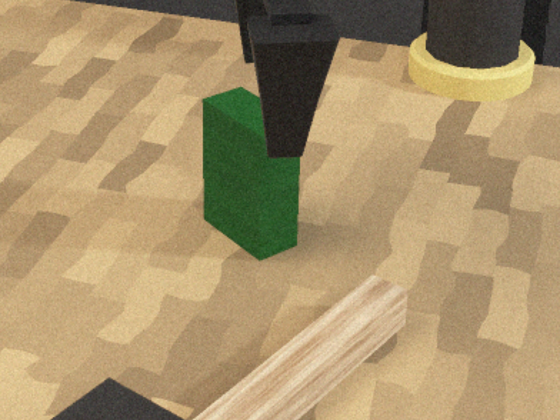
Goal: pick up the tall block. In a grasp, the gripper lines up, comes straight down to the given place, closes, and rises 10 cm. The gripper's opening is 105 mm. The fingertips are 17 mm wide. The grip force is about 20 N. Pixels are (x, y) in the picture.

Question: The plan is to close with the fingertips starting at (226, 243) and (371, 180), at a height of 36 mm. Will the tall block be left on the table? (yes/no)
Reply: yes
